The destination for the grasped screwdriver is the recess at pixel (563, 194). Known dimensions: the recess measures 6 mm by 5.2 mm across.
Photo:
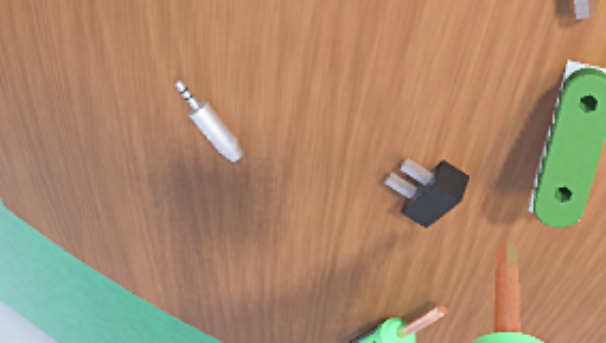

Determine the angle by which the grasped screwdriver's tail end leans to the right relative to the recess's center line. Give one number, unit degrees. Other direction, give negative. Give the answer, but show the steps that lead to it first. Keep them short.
Tip at (507, 250)
30 mm back along its center line: (506, 321)
If it were straight, that would be at (491, 317)
The difference has a component of 15.7 px to the right
At about 4.71 px/mm, that's 15.7 / 4.71 = 3.3 mm
Its tail end leans asin(3.3 / 30) = 6° that way, so its tip points to the left
Final answer: +6
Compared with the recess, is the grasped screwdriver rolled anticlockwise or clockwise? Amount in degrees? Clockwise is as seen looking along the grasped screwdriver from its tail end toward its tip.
Can't tell exactly from this view: probably between 14 degrees clockwise and 18 degrees anticlockwise. I'd look again from closer, or from another side.
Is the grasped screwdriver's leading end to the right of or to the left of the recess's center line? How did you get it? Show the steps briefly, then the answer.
Tip at (507, 250), recess at (563, 194)
Gap along the axis ≈ 39.8 mm
Pushed straight in, it lands at (521, 186)
Its miss has a component of 42.7 px to the left
Scale that way ≈ 3.24 px/mm
Offset = 42.7 / 3.24 = 13.2 mm
Final answer: left
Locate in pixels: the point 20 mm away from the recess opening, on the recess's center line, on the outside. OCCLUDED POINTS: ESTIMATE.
(560, 224)
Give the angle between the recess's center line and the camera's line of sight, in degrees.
26
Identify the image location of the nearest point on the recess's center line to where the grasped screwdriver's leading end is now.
(558, 260)
